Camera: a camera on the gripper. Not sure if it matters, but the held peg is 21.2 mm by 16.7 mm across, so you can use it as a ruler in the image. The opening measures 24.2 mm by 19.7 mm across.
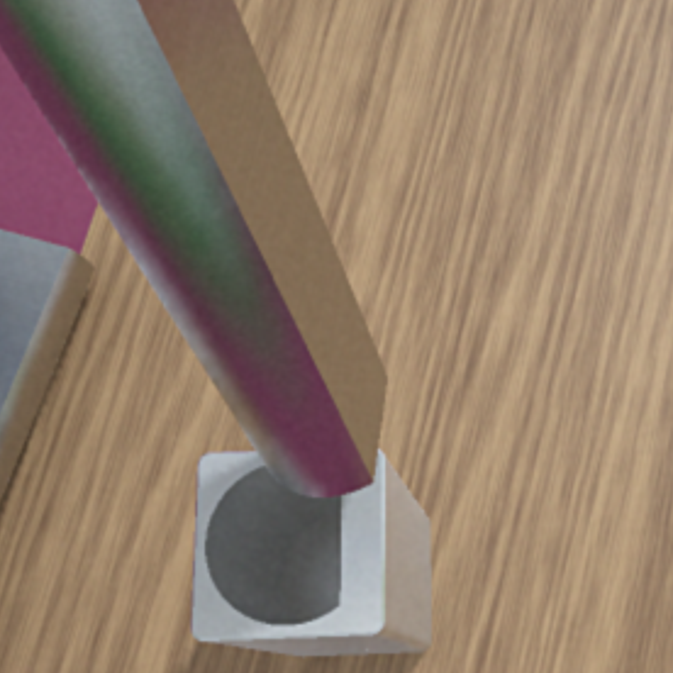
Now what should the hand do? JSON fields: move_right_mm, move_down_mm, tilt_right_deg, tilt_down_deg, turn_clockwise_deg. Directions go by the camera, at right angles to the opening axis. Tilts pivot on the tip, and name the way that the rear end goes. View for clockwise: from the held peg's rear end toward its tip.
{"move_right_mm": -8.9, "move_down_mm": 13.4, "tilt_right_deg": 7, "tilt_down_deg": 21, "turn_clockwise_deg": -2}
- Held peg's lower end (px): [337, 430]
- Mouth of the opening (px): [289, 541]
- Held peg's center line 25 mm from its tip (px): [276, 310]
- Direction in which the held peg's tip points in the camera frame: [0.10, 0.55, 0.83]
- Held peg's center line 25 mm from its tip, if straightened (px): [295, 378]
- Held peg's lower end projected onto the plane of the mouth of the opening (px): [355, 452]
